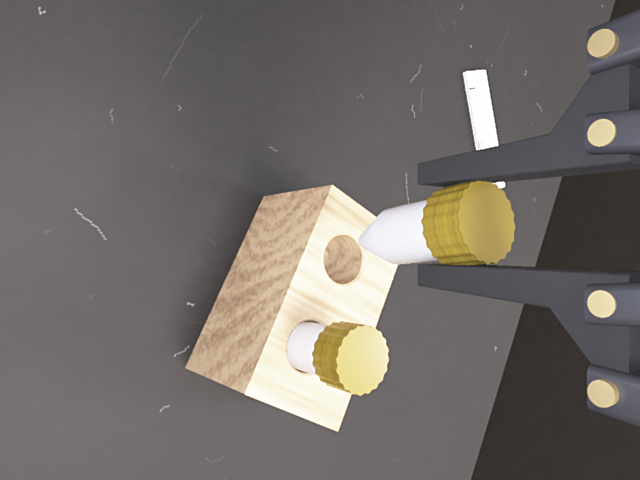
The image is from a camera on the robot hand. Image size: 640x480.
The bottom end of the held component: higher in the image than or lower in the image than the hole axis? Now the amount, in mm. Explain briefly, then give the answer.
Tip at [363, 241], hole at [344, 259]
Gap along the axis ≈ 18.9 mm
Pushed straight in, it lands at [323, 242]
Its miss has a component of 17.0 px toward the top of the picture
Scale that way ≈ 3.12 px/mm
Offset = 17.0 / 3.12 = 5.4 mm
=> higher, 5.4 mm
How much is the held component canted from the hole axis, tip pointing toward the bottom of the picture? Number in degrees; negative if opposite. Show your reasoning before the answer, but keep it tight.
Tip at [363, 241]
30 mm back along its center line: [440, 228]
If it were straight, that would be at [444, 239]
The difference has a component of 10.1 px toward the top of the picture
At about 4.13 px/mm, that's 10.1 / 4.13 = 2.4 mm
Its rear end leans asin(2.4 / 30) = 5° that way, so its tip points toward the bottom of the picture
=> +5
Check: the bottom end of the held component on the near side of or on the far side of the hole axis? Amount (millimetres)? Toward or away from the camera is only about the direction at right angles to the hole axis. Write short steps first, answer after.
Tip at [363, 241], hole at [344, 259]
Gap along the axis ≈ 18.9 mm
Pushed straight in, it lands at [323, 242]
Its miss has a component of 21.0 px to the near side
Scale that way ≈ 2.45 px/mm
Offset = 21.0 / 2.45 = 8.6 mm
=> near side, 8.6 mm
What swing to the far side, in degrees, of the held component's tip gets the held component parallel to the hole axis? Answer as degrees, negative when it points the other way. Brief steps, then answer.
Tip at [363, 241]
30 mm back along its center line: [440, 228]
If it were straight, that would be at [444, 239]
The difference has a component of 4.1 px to the near side
At about 2.75 px/mm, that's 4.1 / 2.75 = 1.5 mm
Its rear end leans asin(1.5 / 30) = 3° that way, so its tip points to the far side
=> -3
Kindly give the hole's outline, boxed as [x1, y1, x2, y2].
[324, 234, 363, 284]
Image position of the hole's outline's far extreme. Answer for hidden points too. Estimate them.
[363, 258]
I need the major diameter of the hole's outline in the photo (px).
50 px
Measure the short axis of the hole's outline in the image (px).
39 px
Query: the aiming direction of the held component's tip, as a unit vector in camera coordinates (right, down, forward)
[-0.55, 0.10, 0.83]
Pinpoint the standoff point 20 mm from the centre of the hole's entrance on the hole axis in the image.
[387, 259]
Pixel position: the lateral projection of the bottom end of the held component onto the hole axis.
[385, 259]
